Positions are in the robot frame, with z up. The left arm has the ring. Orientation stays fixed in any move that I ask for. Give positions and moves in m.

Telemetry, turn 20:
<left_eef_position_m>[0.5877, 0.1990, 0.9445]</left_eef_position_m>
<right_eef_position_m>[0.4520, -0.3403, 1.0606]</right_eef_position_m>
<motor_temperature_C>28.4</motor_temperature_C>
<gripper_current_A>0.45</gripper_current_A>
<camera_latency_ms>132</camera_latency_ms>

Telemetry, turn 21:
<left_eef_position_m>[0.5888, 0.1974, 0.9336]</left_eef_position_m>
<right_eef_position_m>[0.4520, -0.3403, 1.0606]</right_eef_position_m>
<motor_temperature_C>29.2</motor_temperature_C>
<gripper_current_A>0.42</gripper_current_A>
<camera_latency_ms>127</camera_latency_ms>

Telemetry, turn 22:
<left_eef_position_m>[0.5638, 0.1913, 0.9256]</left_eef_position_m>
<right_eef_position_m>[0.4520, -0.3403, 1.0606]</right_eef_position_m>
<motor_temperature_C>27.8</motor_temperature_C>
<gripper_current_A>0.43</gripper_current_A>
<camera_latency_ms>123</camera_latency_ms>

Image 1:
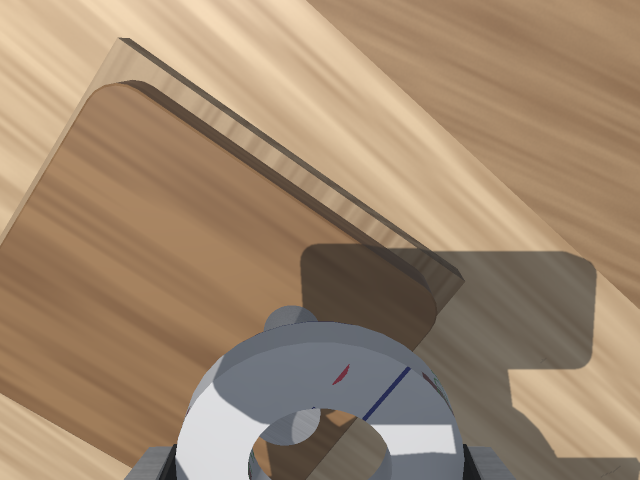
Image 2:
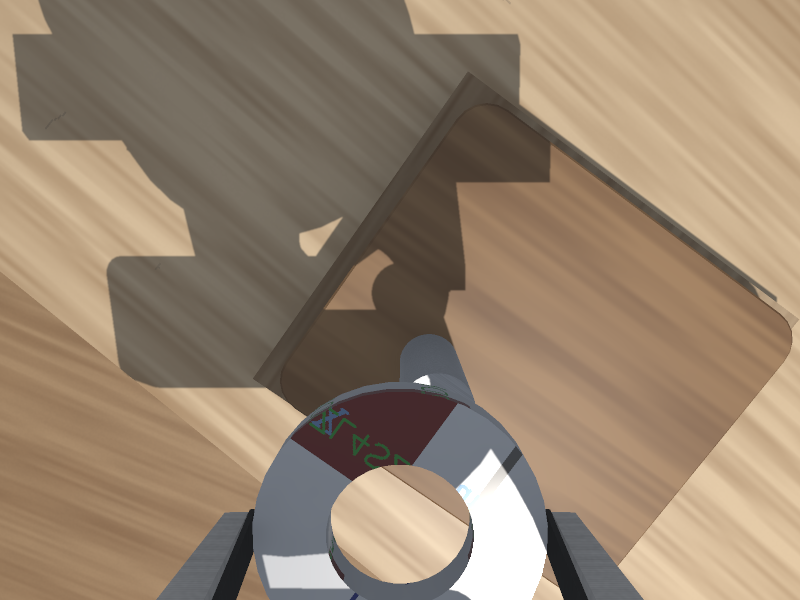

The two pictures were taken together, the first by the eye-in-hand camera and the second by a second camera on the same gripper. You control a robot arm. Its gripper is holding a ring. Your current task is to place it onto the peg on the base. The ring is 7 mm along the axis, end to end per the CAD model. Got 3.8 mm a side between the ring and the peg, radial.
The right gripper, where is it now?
[0.4520, -0.3403, 1.0606]
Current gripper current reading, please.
0.43 A
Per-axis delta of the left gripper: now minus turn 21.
[-0.0250, -0.0061, -0.0080]
